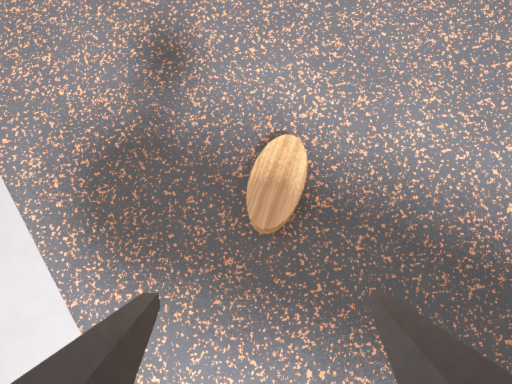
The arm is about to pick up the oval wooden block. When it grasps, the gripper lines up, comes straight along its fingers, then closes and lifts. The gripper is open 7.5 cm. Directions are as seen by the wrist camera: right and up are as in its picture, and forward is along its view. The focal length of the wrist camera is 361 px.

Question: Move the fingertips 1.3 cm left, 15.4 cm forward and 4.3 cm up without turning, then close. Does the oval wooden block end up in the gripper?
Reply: No.
